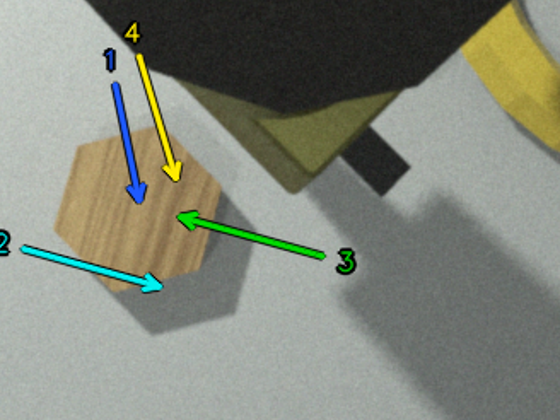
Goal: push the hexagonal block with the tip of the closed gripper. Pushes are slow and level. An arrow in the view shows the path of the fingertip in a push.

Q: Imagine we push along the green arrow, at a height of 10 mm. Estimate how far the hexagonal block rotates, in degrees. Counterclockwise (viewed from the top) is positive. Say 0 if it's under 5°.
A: 0
